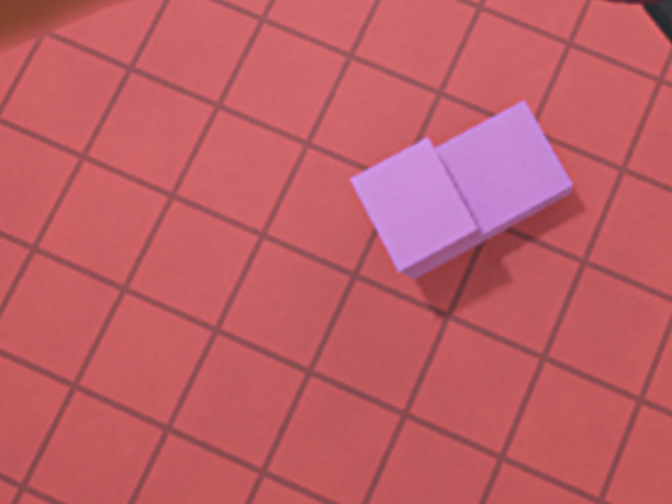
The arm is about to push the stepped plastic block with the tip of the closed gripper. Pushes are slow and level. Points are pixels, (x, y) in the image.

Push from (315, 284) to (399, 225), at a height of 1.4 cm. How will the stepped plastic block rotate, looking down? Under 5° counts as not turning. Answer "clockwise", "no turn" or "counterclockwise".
no turn
